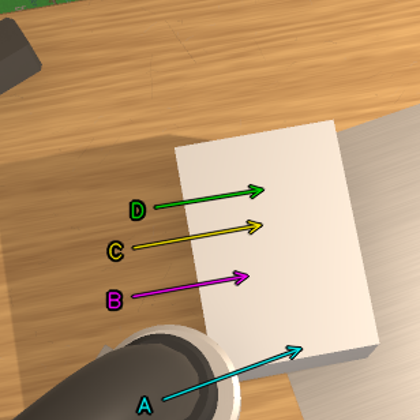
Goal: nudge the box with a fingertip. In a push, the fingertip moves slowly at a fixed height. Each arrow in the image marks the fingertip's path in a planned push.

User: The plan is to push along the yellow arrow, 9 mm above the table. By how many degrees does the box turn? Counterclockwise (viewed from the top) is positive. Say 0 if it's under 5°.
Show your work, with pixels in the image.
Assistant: The push goes from (133, 247) to (260, 225).
In the image, it goes mostly right.
The center of mass is at (274, 256). Projected to the push's height, it's at (273, 265).
The push's line passes above the center of mass.
Pushing right, above the center of mass, turns it clockwise.
Answer: -30
